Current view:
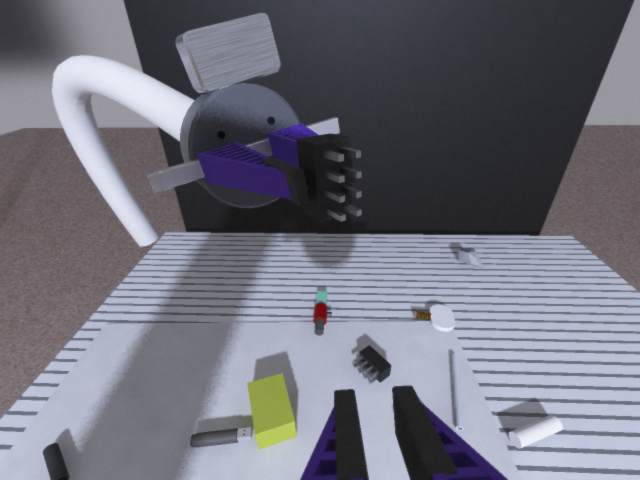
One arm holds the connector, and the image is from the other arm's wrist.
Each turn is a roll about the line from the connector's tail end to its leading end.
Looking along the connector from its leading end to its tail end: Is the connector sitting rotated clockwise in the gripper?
yes
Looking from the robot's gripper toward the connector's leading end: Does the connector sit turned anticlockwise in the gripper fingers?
yes
